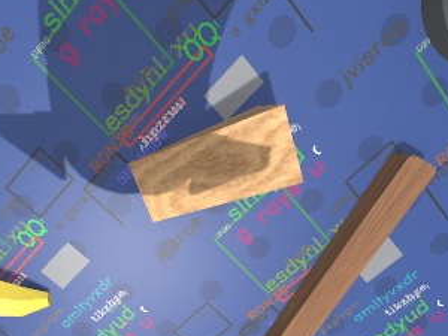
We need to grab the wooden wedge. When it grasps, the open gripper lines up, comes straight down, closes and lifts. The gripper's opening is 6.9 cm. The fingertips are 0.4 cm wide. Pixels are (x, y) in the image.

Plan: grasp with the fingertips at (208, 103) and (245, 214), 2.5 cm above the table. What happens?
It's held firmly, and lifts cleanly.
